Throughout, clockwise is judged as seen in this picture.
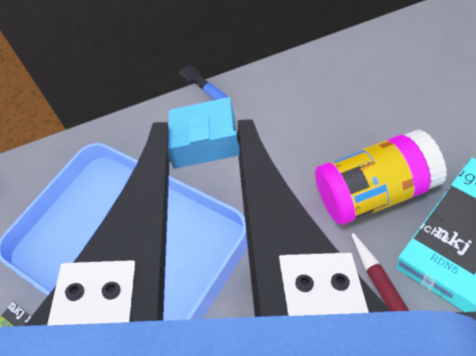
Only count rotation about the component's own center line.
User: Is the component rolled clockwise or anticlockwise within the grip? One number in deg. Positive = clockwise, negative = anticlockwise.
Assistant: -13
